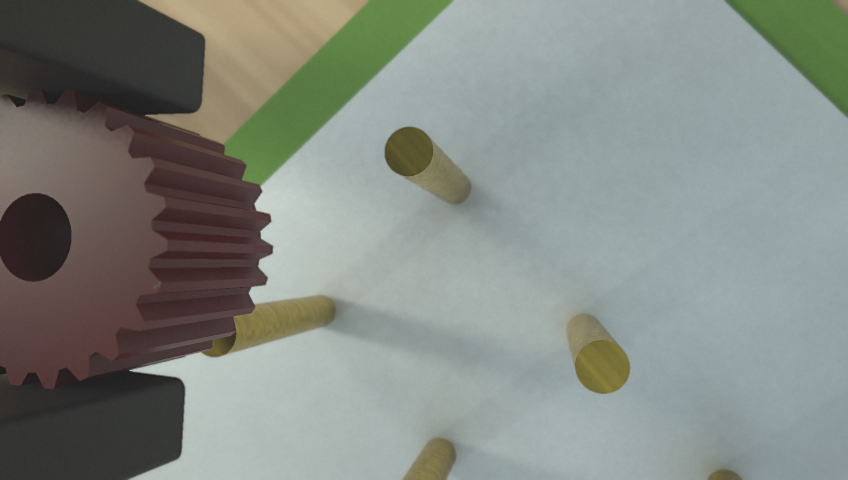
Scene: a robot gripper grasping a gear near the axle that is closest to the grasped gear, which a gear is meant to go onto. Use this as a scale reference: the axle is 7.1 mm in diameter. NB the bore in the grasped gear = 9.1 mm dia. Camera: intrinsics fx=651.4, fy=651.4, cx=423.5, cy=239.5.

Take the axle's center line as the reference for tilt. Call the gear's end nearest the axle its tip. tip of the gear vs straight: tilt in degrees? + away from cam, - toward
-2°
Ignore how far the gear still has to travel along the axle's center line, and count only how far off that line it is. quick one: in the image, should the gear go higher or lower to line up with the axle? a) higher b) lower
b
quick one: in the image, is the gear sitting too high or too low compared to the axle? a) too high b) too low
a
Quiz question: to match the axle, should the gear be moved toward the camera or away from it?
Toward it
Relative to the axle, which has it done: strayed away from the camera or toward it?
away
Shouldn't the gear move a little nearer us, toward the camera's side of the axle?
Yes
